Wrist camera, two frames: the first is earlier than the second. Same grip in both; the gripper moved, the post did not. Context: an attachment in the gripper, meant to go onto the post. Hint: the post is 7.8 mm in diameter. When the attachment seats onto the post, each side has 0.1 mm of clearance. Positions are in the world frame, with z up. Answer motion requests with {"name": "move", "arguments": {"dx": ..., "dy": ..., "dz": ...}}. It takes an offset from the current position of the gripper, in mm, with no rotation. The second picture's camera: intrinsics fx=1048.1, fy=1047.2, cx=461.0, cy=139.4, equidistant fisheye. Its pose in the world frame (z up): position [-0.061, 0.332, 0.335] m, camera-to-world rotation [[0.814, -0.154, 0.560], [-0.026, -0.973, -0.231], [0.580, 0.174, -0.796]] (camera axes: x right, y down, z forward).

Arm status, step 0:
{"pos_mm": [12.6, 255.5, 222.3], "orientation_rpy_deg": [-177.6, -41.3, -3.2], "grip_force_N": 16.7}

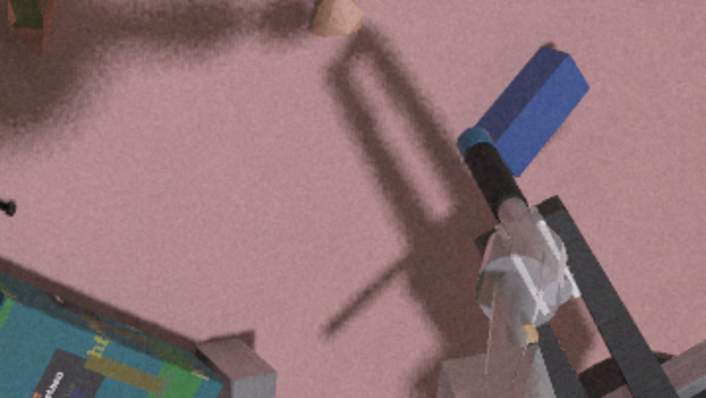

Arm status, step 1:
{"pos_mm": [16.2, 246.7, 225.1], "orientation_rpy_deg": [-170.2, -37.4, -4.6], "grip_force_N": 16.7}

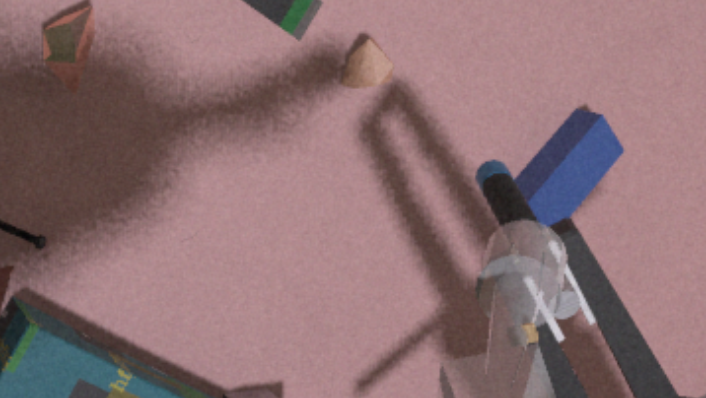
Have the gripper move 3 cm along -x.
{"name": "move", "arguments": {"dx": -30.0, "dy": 0.0, "dz": 0.0}}
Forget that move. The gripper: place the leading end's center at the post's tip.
{"name": "move", "arguments": {"dx": 18.1, "dy": -18.9, "dz": -8.4}}
